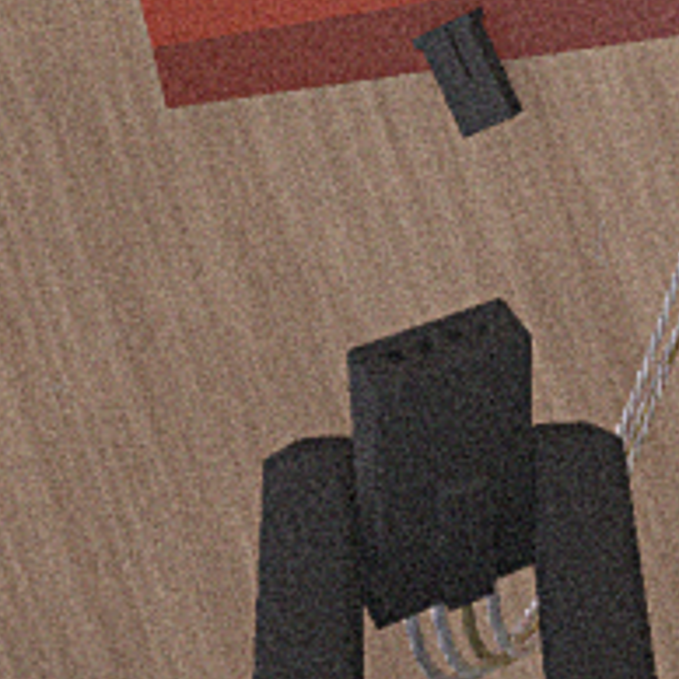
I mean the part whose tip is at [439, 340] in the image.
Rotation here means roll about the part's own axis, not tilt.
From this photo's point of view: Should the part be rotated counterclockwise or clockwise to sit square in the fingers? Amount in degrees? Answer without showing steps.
Clockwise, 23.1°
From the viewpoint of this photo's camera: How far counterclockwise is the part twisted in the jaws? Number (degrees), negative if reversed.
23.1
